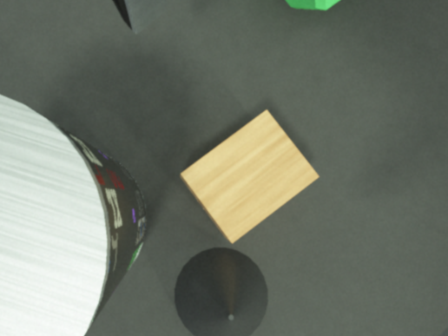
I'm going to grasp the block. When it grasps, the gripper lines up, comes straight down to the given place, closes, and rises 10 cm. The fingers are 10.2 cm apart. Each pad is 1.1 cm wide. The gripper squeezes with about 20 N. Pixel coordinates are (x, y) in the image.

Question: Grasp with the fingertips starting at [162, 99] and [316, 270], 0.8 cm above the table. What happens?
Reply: It's held firmly, and lifts cleanly.
